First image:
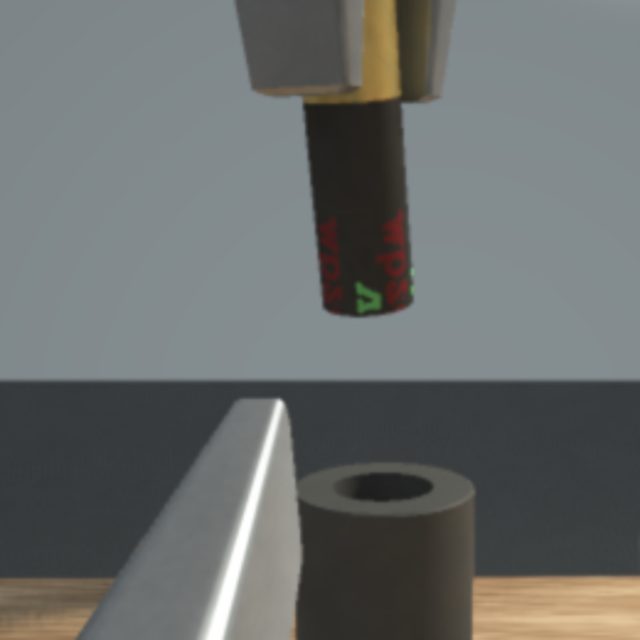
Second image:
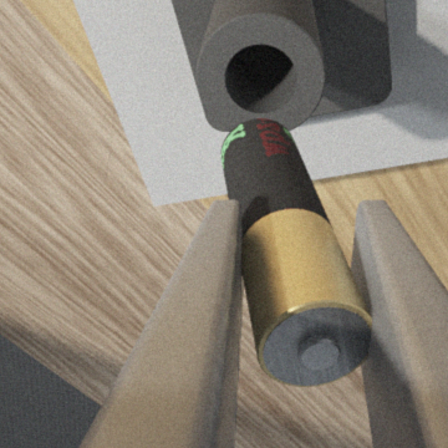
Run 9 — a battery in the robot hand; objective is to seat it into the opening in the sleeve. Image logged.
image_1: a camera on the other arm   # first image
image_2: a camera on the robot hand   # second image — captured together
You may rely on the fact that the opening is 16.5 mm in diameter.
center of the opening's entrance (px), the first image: (383, 486)
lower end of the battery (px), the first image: (368, 305)
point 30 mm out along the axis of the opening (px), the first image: (381, 301)
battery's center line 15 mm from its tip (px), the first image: (360, 209)
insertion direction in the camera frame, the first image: [0.00, 0.97, 0.25]
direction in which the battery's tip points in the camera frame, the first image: [0.06, 0.92, 0.39]
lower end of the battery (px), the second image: (258, 152)
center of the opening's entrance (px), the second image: (260, 80)
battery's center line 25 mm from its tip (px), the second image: (281, 227)
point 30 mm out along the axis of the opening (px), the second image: (257, 143)
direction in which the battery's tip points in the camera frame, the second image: [-0.16, -0.56, 0.81]
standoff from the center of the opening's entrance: 29 mm
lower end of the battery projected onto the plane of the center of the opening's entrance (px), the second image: (261, 90)
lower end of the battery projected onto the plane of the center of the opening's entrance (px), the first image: (370, 484)
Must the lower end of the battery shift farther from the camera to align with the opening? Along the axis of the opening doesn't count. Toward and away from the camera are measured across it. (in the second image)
no
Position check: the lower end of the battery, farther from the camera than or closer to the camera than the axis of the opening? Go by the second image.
farther
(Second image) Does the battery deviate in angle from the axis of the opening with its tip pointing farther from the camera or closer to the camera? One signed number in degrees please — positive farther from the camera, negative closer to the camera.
2.6
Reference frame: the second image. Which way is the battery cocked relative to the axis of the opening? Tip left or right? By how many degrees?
9.1 degrees left
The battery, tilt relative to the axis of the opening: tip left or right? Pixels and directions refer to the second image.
left
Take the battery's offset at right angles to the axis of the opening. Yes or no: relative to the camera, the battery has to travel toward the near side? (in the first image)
Yes
